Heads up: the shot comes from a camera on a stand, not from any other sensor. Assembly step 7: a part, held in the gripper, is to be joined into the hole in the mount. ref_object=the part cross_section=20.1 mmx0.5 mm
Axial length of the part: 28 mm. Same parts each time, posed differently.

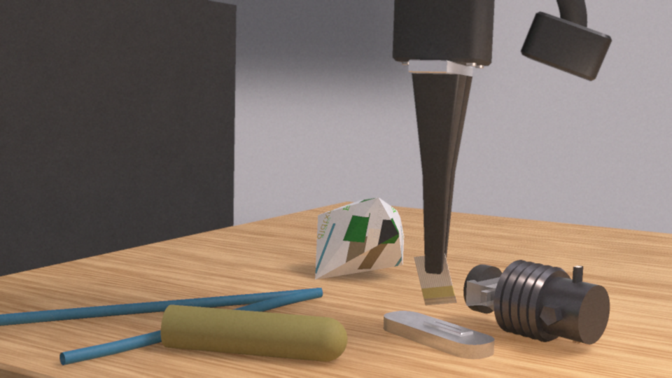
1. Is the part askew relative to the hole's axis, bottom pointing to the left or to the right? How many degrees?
15.5 degrees right
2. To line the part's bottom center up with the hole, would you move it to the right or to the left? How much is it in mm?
4.5 mm right
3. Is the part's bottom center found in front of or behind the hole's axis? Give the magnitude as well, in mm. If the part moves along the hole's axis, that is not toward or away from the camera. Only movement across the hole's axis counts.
2.0 mm behind
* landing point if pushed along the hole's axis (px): (439, 324)
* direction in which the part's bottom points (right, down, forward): [0.24, 0.97, 0.07]

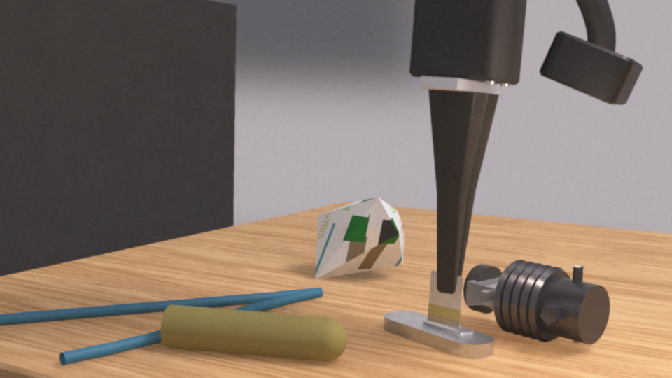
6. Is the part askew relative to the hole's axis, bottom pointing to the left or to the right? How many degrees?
2.2 degrees left
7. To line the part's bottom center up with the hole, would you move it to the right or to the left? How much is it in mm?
2.6 mm right
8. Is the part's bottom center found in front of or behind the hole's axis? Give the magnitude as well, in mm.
6.5 mm in front
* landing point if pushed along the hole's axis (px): (442, 328)
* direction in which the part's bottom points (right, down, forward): [-0.07, 0.99, 0.11]

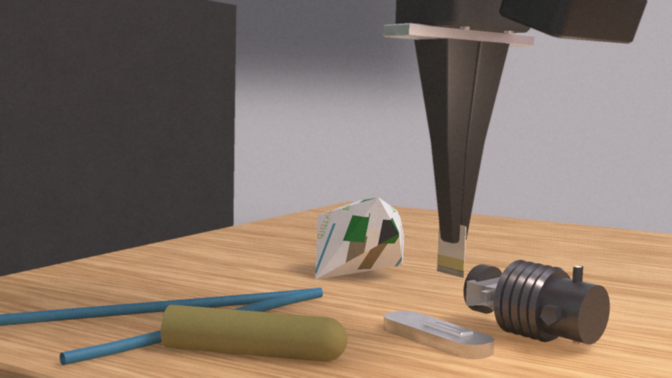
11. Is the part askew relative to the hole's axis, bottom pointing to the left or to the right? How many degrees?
0.0 degrees
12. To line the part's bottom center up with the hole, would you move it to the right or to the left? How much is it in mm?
0.0 mm
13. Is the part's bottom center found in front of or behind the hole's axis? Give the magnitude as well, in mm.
0.0 mm
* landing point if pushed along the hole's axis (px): (447, 325)
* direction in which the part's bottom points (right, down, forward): [-0.03, 0.99, 0.12]
